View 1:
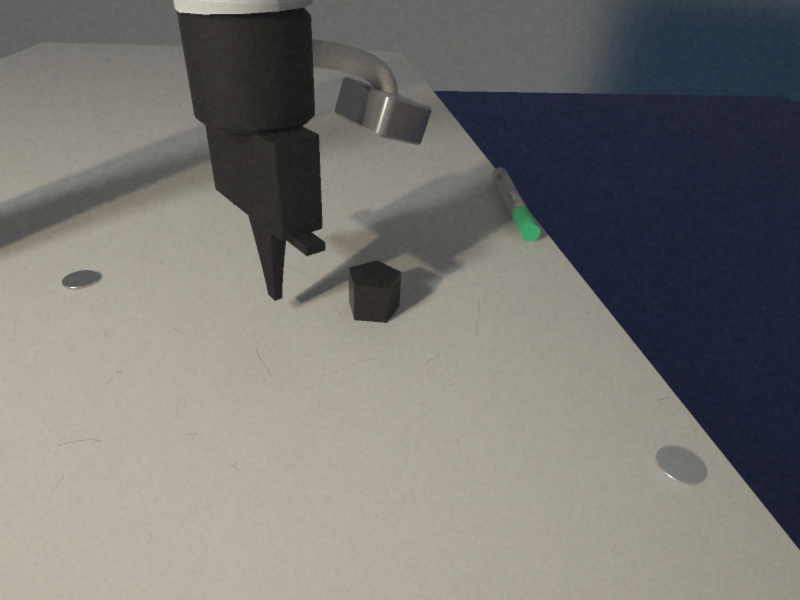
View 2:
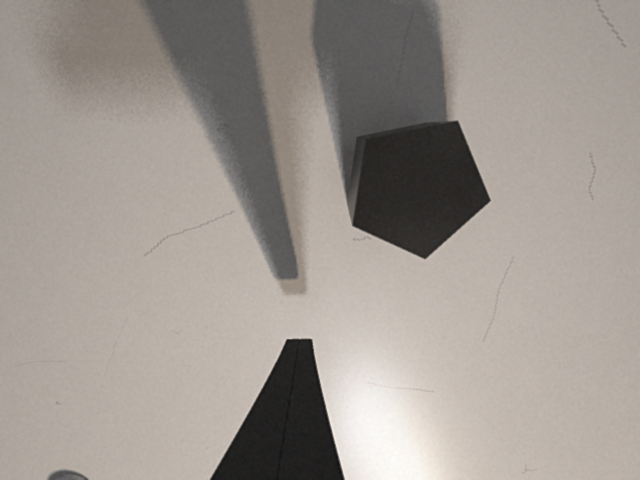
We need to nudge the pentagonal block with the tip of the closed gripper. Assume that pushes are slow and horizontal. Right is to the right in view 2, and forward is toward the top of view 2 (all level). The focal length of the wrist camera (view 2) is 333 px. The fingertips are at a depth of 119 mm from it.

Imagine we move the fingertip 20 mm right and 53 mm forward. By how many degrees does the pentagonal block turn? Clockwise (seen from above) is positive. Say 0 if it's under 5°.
14

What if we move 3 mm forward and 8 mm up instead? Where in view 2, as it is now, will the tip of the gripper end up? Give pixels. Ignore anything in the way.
(297, 352)
